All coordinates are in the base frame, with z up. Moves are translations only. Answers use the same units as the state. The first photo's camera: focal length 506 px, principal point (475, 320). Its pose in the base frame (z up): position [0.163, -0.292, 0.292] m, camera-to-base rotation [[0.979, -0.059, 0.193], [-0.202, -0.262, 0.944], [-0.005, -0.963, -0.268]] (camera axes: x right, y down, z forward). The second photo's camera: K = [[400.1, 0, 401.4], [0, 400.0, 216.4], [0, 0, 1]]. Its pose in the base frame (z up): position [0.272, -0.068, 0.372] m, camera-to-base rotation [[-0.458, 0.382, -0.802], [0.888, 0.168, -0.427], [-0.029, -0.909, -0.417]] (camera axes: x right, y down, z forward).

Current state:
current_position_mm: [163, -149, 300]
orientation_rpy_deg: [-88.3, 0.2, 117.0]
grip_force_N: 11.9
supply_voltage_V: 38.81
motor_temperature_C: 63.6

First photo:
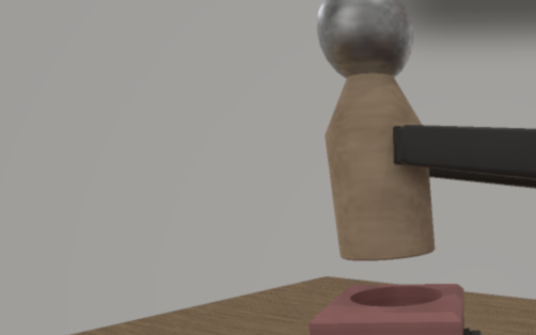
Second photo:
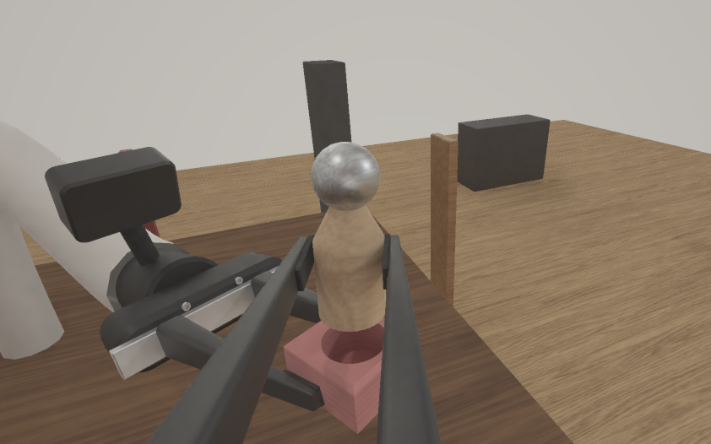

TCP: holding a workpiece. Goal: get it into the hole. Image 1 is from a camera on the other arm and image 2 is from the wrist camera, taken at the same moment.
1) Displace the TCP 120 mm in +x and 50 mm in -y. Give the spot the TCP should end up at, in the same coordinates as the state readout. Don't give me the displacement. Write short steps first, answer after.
Now at [163, -149, 300]
Move by [120, -50, 0]
x: 163 + 120 = 283
y: -149 - 50 = -199
z: 300 + 0 = 300
=> [283, -199, 300]
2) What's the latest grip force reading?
11.9 N
